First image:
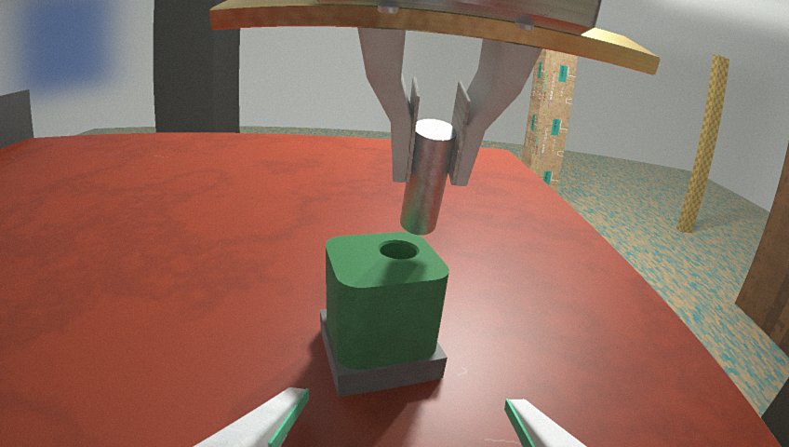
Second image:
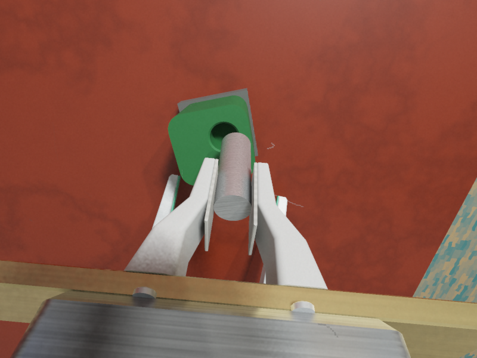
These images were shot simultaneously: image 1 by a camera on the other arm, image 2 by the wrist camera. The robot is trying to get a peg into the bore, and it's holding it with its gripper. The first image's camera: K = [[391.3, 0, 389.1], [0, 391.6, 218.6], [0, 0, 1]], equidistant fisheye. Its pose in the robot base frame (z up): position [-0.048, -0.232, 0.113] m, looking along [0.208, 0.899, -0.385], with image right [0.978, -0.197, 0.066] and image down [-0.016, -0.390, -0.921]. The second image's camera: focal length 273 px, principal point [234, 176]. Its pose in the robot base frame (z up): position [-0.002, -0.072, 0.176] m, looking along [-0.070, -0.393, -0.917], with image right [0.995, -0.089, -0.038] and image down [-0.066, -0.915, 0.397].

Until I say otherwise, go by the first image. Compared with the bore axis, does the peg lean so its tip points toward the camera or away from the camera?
away
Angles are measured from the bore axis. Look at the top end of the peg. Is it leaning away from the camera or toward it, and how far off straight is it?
Toward the camera, 18 degrees
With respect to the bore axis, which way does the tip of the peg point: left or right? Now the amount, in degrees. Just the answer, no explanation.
left, 3°
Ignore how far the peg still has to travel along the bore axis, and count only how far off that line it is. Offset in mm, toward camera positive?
-0.8 mm
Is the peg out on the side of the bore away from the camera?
Yes
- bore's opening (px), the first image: [398, 249]
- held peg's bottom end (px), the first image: [418, 222]
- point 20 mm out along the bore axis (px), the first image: [402, 198]
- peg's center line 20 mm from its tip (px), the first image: [426, 177]
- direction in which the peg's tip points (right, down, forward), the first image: [-0.10, 0.75, 0.65]
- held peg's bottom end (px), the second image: [236, 145]
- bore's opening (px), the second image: [223, 137]
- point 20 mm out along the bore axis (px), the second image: [220, 150]
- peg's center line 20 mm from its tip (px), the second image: [234, 174]
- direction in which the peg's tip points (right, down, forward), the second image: [0.04, -0.66, 0.75]
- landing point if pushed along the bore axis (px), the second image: [236, 138]
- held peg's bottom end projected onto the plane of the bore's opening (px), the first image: [415, 249]
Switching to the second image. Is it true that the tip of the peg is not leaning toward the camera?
No
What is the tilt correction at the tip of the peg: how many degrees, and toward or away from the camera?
18° away from the camera
